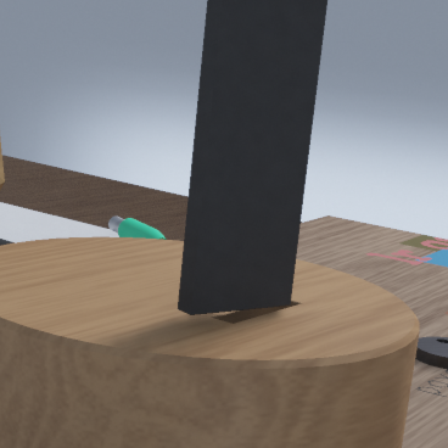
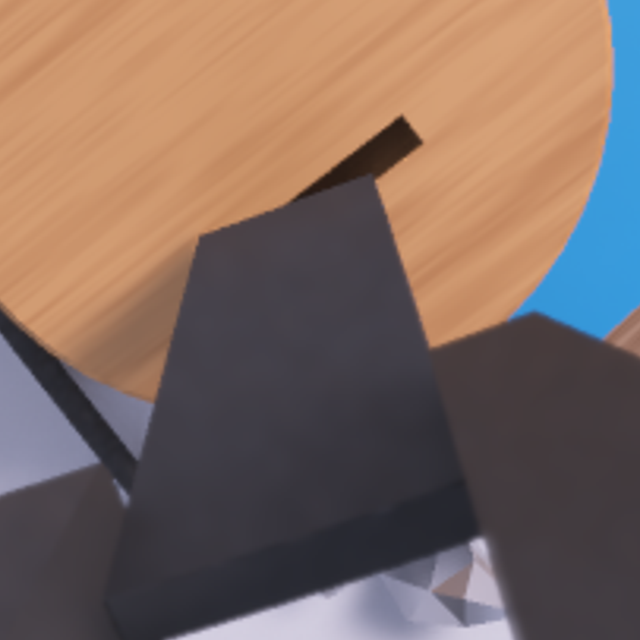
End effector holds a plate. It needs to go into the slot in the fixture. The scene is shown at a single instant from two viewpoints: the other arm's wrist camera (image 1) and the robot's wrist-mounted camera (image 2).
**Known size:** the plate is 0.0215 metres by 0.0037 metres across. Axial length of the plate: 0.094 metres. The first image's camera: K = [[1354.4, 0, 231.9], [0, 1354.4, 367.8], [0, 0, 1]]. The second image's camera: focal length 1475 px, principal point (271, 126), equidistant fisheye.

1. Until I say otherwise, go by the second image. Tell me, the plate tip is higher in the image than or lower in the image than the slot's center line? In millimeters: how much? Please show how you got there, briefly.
Tip at (290, 219), slot at (338, 186)
Gap along the axis ≈ 1.3 mm
Pushed straight in, it lands at (290, 216)
Its miss has a component of 29.9 px down in the image
Scale that way ≈ 8.37 px/mm
Offset = 29.9 / 8.37 = 3.6 mm
Answer: Lower, 3.6 mm
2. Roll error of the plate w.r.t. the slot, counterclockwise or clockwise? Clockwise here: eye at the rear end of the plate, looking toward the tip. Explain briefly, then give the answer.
Across its tip, its midline runs from (204, 249) to (377, 187)
Matched to the slot, that would run from (218, 274) to (363, 163)
So it's rolled about 18° clockwise
Answer: Clockwise
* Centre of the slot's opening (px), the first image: (258, 310)
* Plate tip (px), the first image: (235, 307)
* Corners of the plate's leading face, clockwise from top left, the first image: (177, 309), (276, 300), (290, 305), (190, 315)
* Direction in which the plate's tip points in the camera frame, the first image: [-0.11, 0.95, 0.29]
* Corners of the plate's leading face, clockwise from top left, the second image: (199, 235), (372, 172), (382, 202), (210, 264)
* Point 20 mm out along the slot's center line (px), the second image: (344, 222)
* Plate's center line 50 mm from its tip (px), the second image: (292, 342)
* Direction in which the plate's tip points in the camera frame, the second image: [0.01, -0.14, 0.99]
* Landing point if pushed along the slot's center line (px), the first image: (234, 315)
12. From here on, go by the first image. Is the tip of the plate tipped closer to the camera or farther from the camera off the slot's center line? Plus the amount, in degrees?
0°
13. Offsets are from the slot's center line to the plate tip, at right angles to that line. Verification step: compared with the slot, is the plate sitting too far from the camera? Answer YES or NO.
NO
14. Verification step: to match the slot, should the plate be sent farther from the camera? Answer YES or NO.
YES
